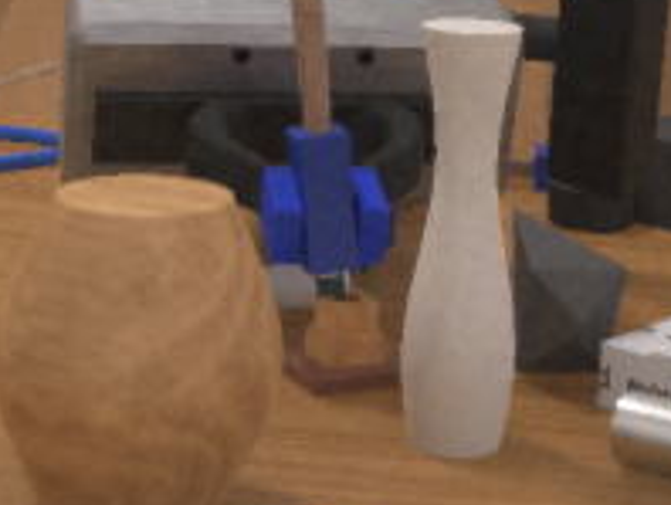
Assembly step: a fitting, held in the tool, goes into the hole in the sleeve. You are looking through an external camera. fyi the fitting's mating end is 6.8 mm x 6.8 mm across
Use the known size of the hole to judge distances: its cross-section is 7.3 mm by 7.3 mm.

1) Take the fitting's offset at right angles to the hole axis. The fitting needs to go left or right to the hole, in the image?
Right
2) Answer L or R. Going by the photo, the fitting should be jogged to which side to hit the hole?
R
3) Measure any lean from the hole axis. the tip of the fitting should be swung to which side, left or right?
left
